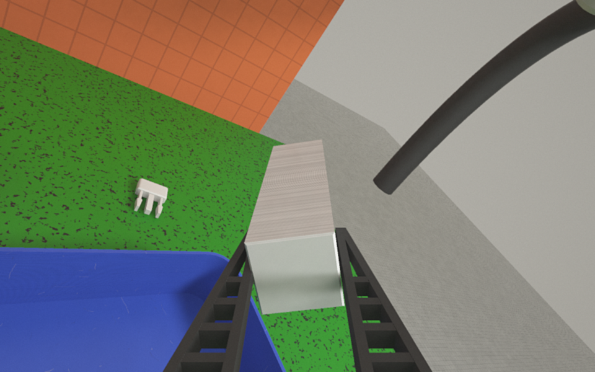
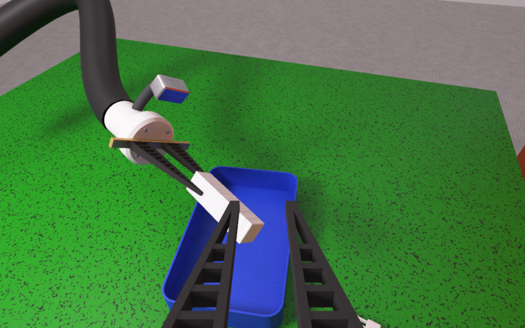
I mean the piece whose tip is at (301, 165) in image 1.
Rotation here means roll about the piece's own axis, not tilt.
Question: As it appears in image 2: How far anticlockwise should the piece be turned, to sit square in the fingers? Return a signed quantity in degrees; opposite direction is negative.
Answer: +8.7

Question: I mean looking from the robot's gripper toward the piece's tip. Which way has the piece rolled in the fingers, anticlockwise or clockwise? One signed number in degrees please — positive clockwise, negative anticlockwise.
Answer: -8.7

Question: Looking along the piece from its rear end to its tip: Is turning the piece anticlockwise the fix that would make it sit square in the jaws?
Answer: No

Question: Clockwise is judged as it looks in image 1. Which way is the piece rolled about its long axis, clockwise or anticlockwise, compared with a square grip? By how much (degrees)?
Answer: 8.7 degrees anticlockwise
